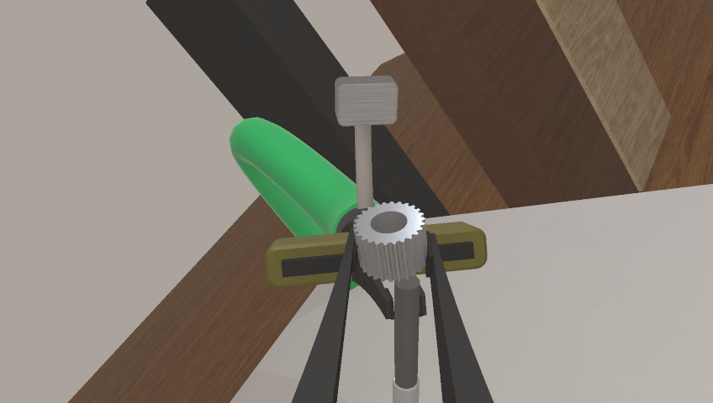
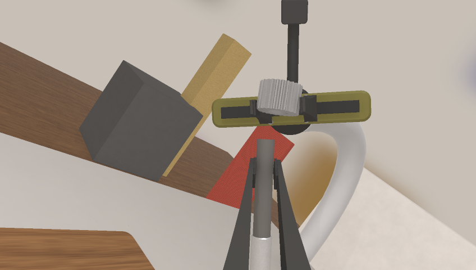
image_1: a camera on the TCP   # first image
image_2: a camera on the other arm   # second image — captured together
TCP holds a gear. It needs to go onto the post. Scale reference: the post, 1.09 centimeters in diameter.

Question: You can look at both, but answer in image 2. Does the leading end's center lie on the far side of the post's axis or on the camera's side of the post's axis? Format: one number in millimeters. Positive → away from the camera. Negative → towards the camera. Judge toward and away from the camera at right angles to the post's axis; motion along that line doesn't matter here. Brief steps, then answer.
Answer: Image 2: leading end at [277, 112], post at [265, 139]
Image 1: leading end at [393, 258], post at [407, 281]
Let g be the gap along the axis, d the offset away from image 2's camera, and s the offset to the right in image 2
s ≈ 6.3 mm
In image 2 it looks 17.3 mm out along the axis: 1.0 g + 0.01 d = 17.3
In image 1 it looks 8.9 mm out along the axis: 0.78 g - 0.61 d - 0.08 s = 8.9
Solving: g = 17.2 mm, d = 6.6 mm
=> +6.6
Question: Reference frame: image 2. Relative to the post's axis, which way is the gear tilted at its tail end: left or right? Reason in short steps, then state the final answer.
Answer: Leading end at [277, 112]
10 mm back along its center line: [279, 96]
If it were straight, that would be at [277, 96]
The difference has a component of 1.7 px right
At about 1.59 px/mm, that's 1.7 / 1.59 = 1.1 mm
Its tail end leans asin(1.1 / 10) = 6° that way, so its leading end points left
=> Right
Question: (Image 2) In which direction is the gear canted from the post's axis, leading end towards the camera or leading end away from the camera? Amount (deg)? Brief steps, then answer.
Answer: If it were straight, the gear would be seen about 94° from end-on
It's seen about 98° from end-on
Its tail end leans 98 - 94 = 4° away from the camera, so its leading end points towards the camera
=> Towards, 4°
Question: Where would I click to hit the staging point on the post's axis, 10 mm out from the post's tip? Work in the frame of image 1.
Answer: [407, 262]
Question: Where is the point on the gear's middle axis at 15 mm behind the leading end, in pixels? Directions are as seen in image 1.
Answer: [389, 228]
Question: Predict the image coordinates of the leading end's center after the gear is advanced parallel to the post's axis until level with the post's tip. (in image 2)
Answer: [275, 139]
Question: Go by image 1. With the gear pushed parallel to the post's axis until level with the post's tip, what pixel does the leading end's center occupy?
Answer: [393, 292]
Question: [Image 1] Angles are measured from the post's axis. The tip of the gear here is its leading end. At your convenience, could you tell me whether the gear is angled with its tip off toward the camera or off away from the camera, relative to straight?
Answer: Away
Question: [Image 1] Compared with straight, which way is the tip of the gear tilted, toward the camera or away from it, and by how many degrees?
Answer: Away from the camera, 5°
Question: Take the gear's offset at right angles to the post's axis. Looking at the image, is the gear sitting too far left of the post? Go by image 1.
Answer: Yes
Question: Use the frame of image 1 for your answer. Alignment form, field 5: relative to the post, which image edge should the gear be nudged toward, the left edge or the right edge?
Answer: Right edge
